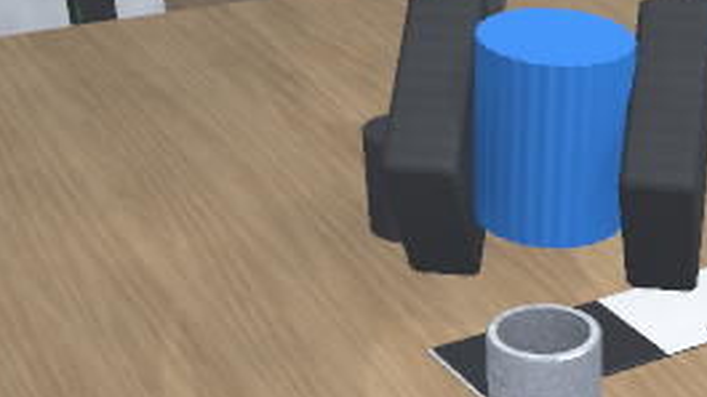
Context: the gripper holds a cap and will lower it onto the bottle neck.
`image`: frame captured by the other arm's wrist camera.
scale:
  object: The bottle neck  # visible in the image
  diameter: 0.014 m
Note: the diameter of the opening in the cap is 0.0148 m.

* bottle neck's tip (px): (543, 330)
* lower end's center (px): (549, 214)
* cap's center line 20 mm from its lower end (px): (555, 55)
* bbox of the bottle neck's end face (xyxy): [485, 302, 601, 359]
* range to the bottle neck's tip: 20.6 cm
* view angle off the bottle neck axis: 61 deg
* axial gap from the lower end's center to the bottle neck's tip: 10 mm
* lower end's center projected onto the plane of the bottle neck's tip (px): (550, 284)
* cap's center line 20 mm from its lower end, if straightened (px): (547, 54)

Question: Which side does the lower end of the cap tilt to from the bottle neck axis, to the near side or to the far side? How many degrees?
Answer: 0 deg

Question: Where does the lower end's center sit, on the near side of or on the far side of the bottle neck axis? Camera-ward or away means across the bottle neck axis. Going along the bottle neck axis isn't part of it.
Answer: far side

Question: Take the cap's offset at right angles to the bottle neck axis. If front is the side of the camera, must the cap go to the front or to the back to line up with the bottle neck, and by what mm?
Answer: To the front, 12 mm.

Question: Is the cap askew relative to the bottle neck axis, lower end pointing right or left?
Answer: left

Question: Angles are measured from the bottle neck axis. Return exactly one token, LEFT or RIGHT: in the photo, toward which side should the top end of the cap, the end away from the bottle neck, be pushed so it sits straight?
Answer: LEFT
